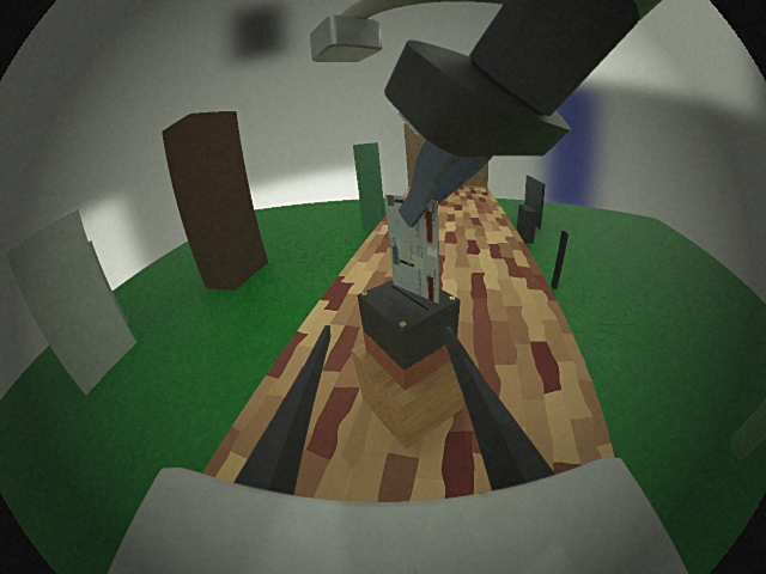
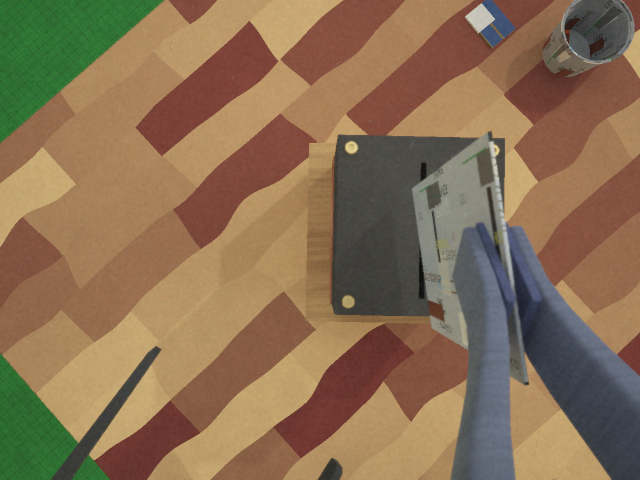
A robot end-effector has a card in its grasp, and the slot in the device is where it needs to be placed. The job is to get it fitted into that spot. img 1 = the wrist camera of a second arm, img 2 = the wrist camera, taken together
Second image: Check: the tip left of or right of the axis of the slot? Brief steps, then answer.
Tip at (422, 257), slot at (422, 230)
Gap along the axis ≈ 10.5 mm
Pushed straight in, it lands at (417, 257)
Its miss has a component of 5.3 px left
Scale that way ≈ 2.46 px/mm
Offset = 5.3 / 2.46 = 2.2 mm
=> left

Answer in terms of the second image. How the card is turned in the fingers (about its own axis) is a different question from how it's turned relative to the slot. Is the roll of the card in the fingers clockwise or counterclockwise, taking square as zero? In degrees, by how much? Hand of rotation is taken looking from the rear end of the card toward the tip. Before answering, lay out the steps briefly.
Across its tip, its midline runs from (413, 192) to (432, 324)
Square in the fingers, that would run from (420, 191) to (424, 324)
So it's rolled about 6° counterclockwise
=> 6° counterclockwise

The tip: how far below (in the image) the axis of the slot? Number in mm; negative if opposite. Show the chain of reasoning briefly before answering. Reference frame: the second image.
Tip at (422, 257), slot at (422, 230)
Gap along the axis ≈ 10.5 mm
Pushed straight in, it lands at (417, 257)
Its miss has a component of 27.0 px down in the image
Scale that way ≈ 2.46 px/mm
Offset = 27.0 / 2.46 = 11.0 mm
=> 11.0

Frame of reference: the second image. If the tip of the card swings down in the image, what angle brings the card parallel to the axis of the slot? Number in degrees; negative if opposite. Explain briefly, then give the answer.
Tip at (422, 257)
50 mm back along its center line: (459, 257)
If it were straight, that would be at (459, 259)
The difference has a component of 2.2 px up in the image
At about 3.53 px/mm, that's 2.2 / 3.53 = 0.6 mm
Its rear end leans asin(0.6 / 50) = 1° that way, so its tip points down in the image
=> -1

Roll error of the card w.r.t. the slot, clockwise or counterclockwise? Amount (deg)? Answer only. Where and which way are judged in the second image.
9° counterclockwise
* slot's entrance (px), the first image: (409, 297)
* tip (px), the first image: (414, 293)
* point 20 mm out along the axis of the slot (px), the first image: (408, 278)
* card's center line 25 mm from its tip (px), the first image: (413, 268)
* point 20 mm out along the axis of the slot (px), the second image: (434, 228)
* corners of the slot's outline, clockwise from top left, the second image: (420, 162), (426, 163), (424, 298), (418, 298)
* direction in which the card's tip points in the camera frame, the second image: [0.00, 0.04, 1.00]
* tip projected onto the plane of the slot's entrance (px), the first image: (414, 302)
